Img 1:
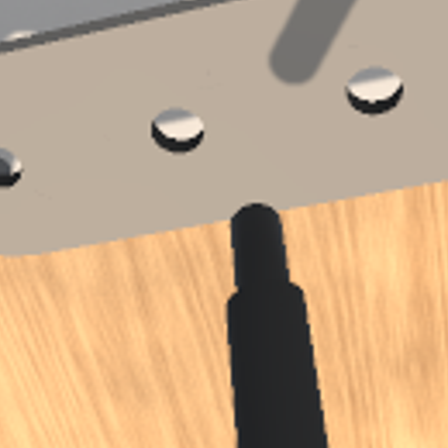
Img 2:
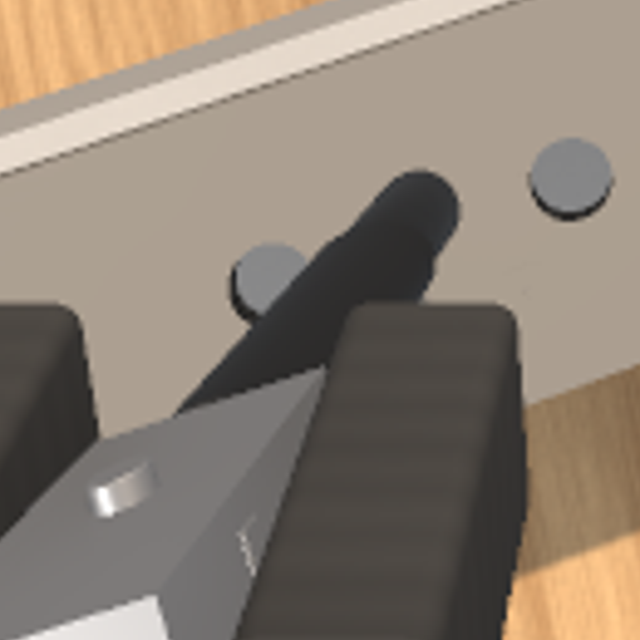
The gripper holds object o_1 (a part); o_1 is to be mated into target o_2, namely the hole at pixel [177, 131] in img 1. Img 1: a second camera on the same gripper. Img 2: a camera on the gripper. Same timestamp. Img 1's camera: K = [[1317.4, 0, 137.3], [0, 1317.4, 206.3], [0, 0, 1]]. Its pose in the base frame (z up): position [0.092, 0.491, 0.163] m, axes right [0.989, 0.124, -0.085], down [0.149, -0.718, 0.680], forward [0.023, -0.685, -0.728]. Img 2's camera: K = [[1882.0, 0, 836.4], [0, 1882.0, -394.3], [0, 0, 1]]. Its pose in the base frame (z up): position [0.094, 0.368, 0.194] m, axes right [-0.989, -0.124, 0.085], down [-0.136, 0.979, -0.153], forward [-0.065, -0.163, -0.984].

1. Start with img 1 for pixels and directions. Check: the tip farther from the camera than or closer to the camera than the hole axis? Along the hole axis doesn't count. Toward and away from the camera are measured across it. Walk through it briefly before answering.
Img 1: tip at [255, 223], hole at [177, 131]
Img 2: tip at [419, 210], hole at [571, 179]
Let g be the gap along the axis, d the offset away from img 1's camera, and s the offset to the right in img 1
s ≈ 10.2 mm
In img 1 it looks 8.6 mm out along the axis: 0.56 g + 0.82 d - 0.05 s = 8.6
In img 2 it looks 2.6 mm out along the axis: 0.24 g - 0.97 d + 0.02 s = 2.6
Solving: g = 14.6 mm, d = 1.1 mm
=> farther
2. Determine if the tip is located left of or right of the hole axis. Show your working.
Tip at [255, 223], hole at [177, 131]
Gap along the axis ≈ 14.5 mm
Pushed straight in, it lands at [261, 148]
Its miss has a component of 85.4 px right
Scale that way ≈ 8.4 px/mm
Offset = 85.4 / 8.4 = 10.2 mm
=> right
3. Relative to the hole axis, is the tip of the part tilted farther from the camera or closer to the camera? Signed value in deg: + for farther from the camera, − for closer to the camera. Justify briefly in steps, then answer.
If it were straight, the part would be seen about 38° from end-on
It's seen about 37° from end-on
Its tail end leans 38 - 37 = 1° closer to the camera, so its tip points farther from the camera
=> +1
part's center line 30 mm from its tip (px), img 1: [279, 419]
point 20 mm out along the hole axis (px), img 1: [159, 235]
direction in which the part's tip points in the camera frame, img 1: [0.00, -0.59, 0.81]
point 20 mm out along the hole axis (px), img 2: [564, 254]
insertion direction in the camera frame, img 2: [-0.12, 0.05, 0.99]
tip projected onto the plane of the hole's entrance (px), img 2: [438, 160]
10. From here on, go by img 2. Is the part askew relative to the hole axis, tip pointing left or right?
right
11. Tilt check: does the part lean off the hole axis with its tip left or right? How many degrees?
right, 7°
